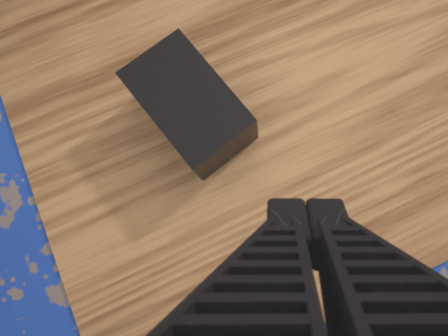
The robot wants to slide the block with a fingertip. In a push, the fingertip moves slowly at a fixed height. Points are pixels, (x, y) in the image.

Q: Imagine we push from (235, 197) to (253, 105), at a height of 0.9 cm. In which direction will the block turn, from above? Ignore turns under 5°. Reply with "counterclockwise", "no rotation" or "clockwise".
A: counterclockwise
